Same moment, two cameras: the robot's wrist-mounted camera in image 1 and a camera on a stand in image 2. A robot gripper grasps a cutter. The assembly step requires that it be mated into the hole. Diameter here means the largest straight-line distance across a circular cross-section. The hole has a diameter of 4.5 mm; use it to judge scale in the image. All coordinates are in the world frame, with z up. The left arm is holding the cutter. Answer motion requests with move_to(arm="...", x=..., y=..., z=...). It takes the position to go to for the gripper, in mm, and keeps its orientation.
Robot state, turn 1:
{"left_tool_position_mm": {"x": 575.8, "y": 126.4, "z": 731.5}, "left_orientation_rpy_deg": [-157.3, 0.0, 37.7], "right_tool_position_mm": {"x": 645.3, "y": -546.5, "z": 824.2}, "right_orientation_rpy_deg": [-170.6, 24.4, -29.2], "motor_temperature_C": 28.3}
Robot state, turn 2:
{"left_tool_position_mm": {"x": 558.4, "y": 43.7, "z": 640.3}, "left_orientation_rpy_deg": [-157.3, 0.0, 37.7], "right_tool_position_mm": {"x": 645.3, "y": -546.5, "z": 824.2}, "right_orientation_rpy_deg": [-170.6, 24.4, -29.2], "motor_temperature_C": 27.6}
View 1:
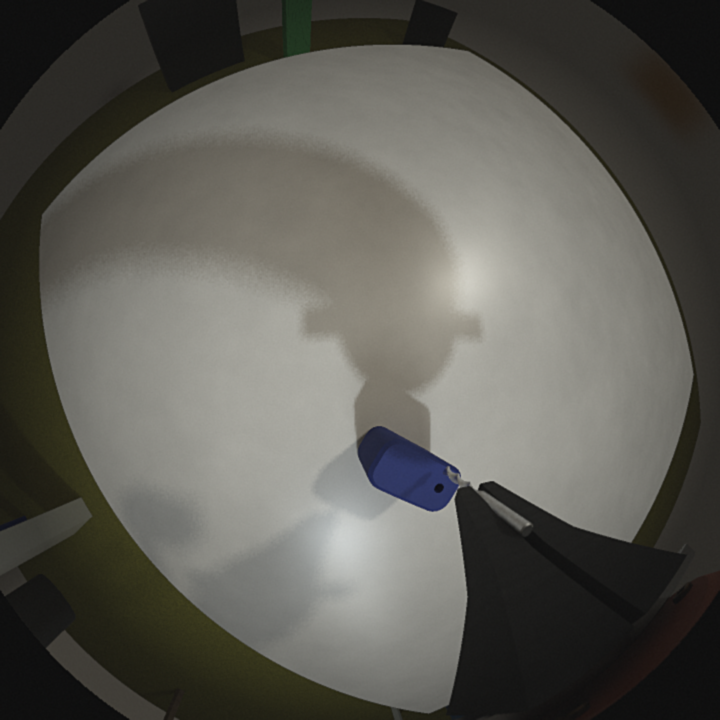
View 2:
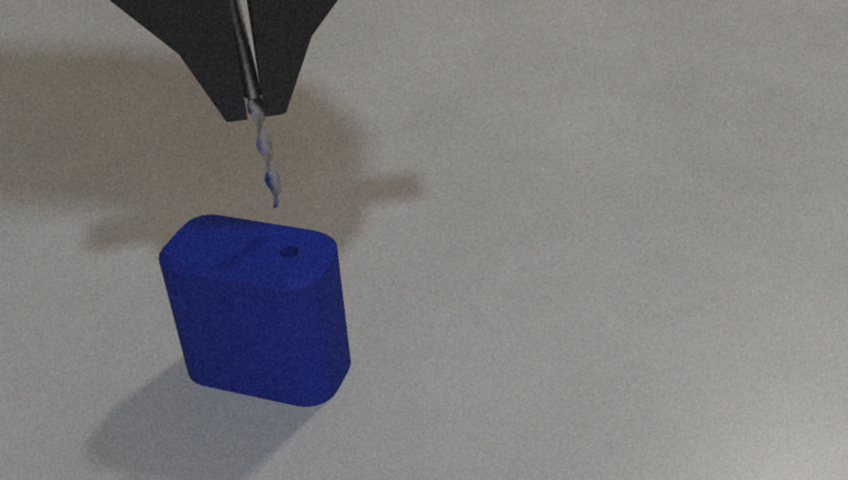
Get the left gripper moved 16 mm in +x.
move_to(arm="left", x=574.4, y=43.7, z=640.3)

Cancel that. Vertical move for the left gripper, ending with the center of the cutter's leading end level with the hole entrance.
move_to(arm="left", x=558.4, y=43.7, z=633.4)

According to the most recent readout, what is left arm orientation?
[-157.3, 0.0, 37.7]
